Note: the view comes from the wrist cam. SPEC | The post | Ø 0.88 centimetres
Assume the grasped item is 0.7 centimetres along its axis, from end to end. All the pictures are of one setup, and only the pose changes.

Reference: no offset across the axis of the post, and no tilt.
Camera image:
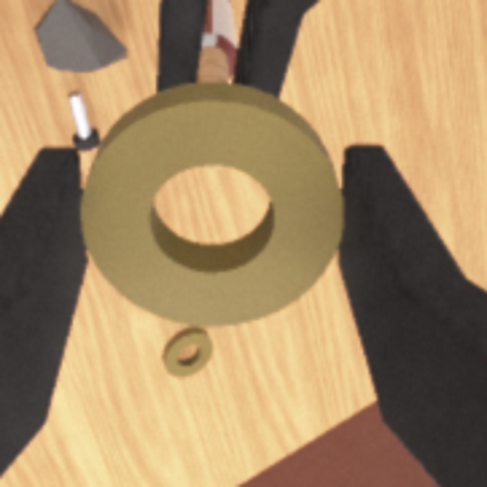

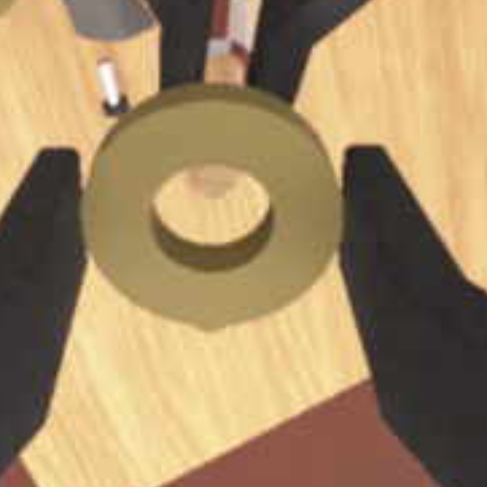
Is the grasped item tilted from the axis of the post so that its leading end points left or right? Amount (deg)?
3° left
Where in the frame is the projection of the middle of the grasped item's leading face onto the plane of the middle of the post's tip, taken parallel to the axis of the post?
(214, 169)

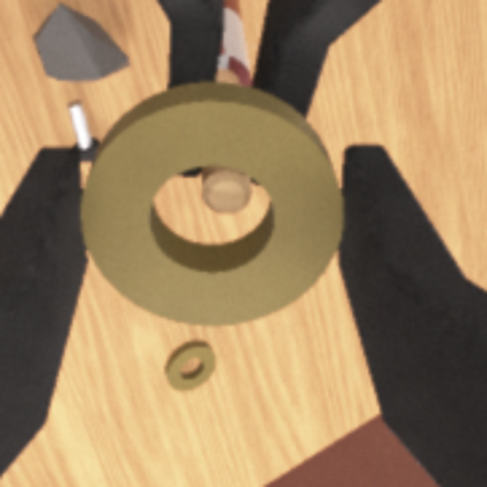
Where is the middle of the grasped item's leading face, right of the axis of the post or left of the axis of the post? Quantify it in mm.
3 mm left
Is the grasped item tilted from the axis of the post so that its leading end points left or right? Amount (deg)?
0°
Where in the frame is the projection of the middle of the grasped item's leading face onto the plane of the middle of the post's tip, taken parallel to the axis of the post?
(211, 192)

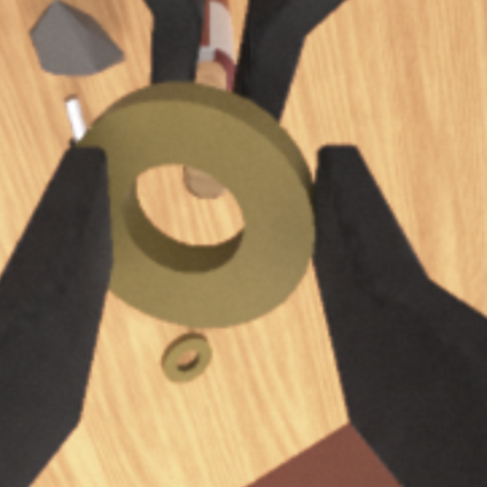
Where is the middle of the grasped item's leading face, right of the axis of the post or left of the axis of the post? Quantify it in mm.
2 mm left
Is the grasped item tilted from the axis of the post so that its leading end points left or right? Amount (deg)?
13° right
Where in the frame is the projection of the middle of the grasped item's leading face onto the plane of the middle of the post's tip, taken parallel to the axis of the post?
(193, 179)

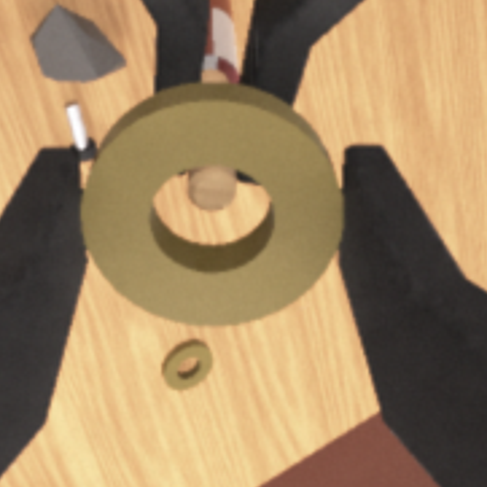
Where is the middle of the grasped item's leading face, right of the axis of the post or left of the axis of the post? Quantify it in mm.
0 mm
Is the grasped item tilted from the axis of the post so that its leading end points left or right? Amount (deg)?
0°
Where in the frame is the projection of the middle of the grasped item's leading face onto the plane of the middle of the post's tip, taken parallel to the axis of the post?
(211, 184)

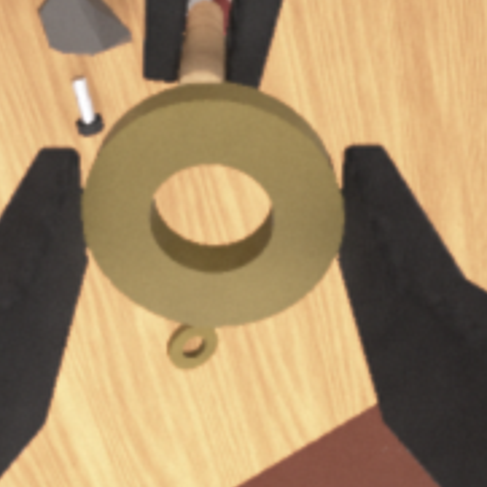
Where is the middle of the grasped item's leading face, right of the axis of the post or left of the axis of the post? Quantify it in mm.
3 mm right
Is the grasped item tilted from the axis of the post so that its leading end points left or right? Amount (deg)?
1° right
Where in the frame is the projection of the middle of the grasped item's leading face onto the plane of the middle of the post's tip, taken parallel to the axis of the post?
(213, 160)

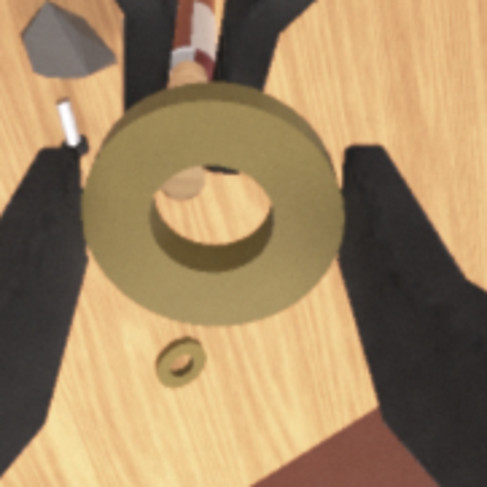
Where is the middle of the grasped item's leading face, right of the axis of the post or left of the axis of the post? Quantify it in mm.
6 mm right
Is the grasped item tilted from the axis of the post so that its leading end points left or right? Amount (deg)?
2° right
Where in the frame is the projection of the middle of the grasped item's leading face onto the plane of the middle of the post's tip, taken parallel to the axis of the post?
(212, 183)

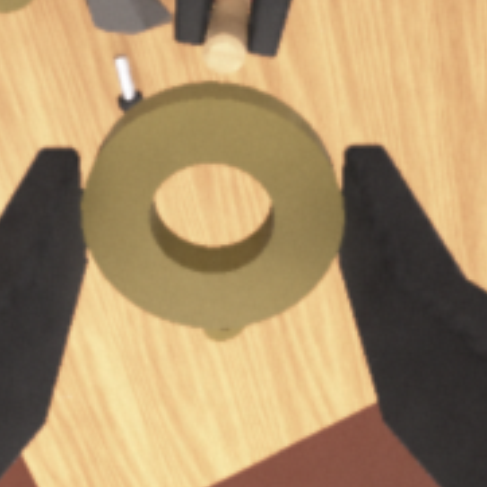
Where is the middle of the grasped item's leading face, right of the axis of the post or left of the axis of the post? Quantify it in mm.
2 mm right
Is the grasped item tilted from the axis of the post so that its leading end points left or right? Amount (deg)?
3° left
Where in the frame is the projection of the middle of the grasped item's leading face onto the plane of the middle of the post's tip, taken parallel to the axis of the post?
(223, 118)
